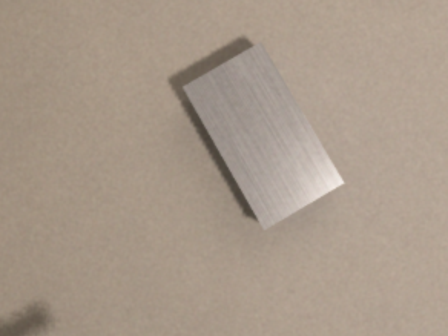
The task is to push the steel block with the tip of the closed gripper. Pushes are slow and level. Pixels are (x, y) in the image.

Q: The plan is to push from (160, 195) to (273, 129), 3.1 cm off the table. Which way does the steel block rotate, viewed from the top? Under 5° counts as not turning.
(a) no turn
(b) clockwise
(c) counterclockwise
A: a
